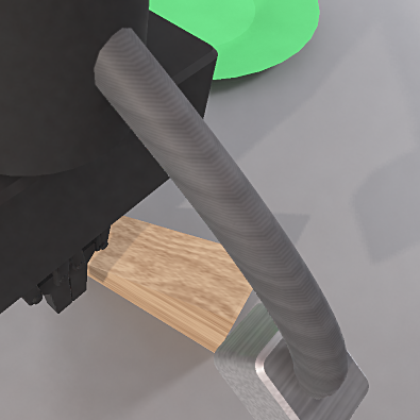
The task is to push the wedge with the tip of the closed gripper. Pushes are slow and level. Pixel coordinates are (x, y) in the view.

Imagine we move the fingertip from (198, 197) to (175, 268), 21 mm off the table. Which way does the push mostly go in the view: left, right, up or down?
down

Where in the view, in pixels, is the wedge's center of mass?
(172, 275)

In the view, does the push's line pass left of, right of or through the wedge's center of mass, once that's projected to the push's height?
Through it

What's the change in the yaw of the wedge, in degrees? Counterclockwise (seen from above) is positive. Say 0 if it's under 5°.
0
